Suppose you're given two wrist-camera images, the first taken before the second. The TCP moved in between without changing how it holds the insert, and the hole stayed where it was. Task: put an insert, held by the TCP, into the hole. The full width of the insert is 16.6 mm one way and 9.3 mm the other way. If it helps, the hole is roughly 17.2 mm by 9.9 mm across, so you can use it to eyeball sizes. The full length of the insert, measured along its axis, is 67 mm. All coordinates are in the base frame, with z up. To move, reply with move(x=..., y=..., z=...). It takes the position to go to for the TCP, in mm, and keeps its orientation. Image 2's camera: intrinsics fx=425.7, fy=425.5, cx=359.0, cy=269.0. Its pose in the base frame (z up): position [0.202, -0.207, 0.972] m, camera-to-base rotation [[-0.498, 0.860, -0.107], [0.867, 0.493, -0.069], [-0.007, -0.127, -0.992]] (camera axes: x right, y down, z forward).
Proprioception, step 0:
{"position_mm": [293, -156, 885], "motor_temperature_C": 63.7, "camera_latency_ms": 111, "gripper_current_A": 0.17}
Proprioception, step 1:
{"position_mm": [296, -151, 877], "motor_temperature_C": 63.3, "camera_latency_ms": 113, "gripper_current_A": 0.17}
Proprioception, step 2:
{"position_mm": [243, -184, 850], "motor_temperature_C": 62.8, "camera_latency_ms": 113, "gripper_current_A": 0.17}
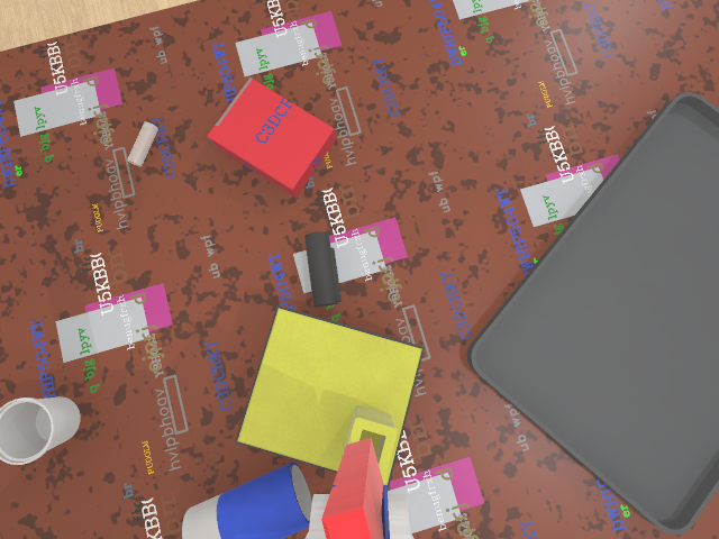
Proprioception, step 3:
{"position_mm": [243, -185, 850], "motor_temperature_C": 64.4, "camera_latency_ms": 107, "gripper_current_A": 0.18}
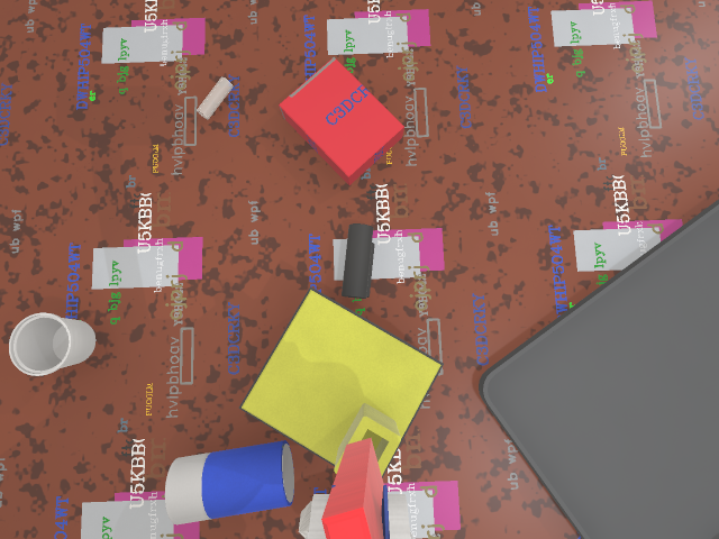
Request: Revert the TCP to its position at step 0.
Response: move(x=293, y=-156, z=885)

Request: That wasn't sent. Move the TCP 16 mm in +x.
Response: move(x=259, y=-185, z=850)

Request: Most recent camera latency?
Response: 107 ms
